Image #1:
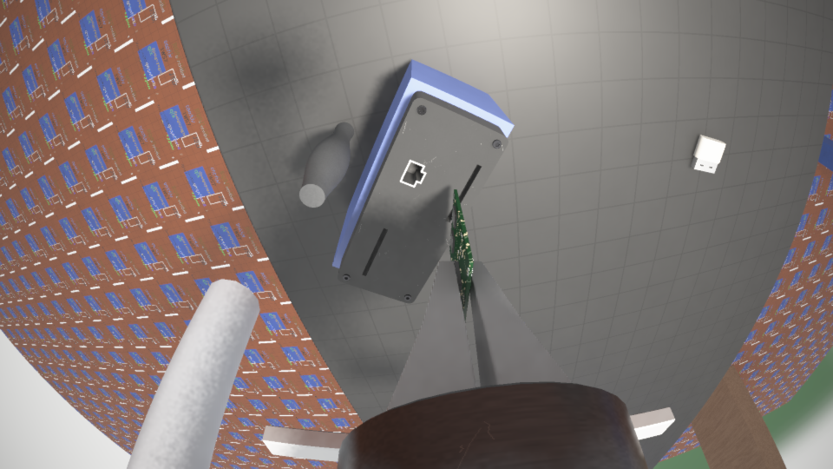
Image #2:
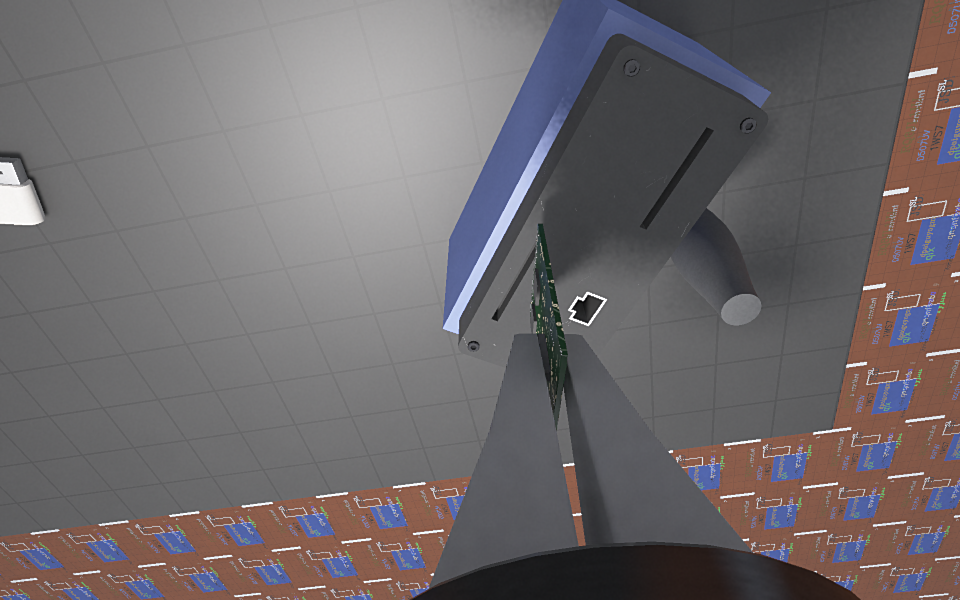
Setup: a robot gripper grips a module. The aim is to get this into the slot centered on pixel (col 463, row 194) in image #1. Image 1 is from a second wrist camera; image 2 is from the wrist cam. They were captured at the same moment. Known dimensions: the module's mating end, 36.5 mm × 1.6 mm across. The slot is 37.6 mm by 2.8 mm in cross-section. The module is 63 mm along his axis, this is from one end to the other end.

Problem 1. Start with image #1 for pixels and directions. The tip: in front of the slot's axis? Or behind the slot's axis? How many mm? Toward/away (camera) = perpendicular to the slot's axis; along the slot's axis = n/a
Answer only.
9.1 mm behind
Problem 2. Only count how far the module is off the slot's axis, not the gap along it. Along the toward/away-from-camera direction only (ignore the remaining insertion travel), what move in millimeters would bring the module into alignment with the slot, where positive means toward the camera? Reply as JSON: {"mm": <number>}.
{"mm": 9.1}
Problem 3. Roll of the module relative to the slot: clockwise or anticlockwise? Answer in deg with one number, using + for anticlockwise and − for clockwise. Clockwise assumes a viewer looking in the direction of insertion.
23
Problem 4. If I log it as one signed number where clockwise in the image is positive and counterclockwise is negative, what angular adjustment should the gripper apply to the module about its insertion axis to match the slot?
23°
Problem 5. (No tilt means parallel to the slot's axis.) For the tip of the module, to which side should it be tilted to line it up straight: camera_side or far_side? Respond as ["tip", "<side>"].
["tip", "camera_side"]
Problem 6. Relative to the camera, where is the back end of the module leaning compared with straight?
Toward the camera
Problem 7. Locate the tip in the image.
x=453, y=220
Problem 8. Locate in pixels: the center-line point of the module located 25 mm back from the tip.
x=457, y=246
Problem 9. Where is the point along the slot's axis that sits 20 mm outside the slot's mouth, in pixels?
x=467, y=213
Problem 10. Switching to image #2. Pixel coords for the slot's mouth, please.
x=516, y=282
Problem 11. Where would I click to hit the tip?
x=535, y=270
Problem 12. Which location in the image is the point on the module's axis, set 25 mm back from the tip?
x=542, y=316
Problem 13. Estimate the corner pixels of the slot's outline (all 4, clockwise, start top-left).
x=536, y=239, x=543, y=241, x=497, y=321, x=491, y=319
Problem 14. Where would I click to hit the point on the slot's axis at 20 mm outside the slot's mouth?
x=519, y=315
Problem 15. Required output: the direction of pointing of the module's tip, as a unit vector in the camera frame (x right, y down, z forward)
[0.00, -0.60, 0.80]
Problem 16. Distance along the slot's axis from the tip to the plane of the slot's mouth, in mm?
9.1 mm
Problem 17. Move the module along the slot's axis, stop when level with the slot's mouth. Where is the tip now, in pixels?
x=533, y=256
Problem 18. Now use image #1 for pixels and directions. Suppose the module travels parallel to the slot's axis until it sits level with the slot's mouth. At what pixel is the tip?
x=451, y=211
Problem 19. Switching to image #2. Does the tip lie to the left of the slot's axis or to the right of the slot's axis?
right
